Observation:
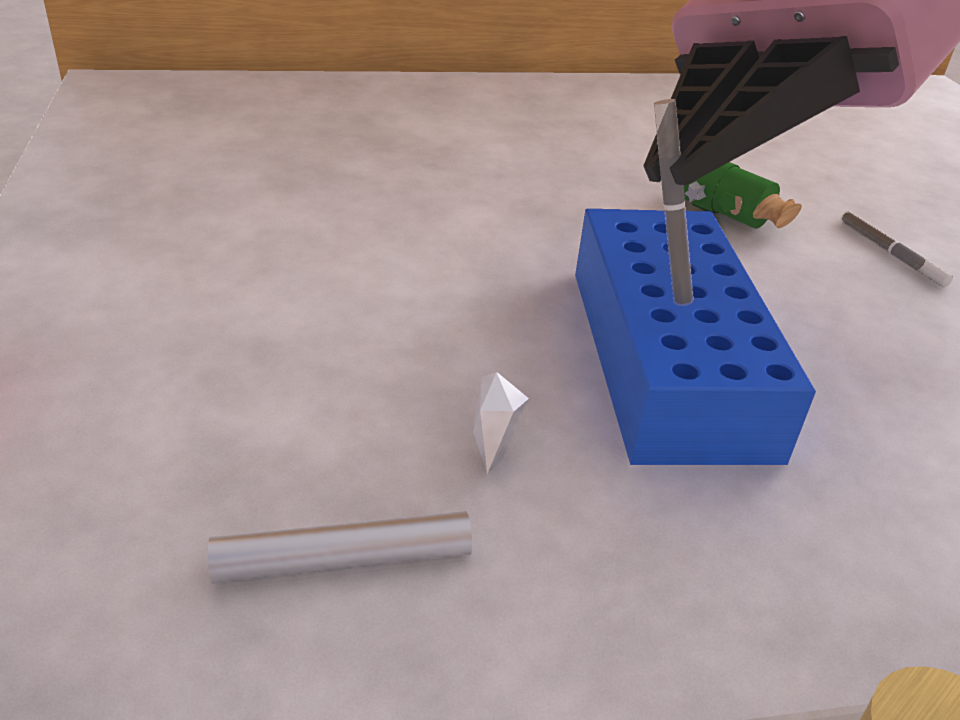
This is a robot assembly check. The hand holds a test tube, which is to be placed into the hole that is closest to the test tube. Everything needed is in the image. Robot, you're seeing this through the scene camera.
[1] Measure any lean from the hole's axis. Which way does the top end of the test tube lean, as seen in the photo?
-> Left

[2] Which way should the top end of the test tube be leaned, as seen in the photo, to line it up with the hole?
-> Right

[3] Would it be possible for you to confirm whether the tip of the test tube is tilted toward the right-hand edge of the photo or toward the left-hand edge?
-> It is tilted toward the right-hand edge.

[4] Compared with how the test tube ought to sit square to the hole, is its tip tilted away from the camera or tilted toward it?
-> Toward it

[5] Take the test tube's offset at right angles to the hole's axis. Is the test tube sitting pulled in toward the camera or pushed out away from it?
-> Pushed out away from the camera, 2.0 mm.

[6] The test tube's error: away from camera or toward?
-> Away from the camera.
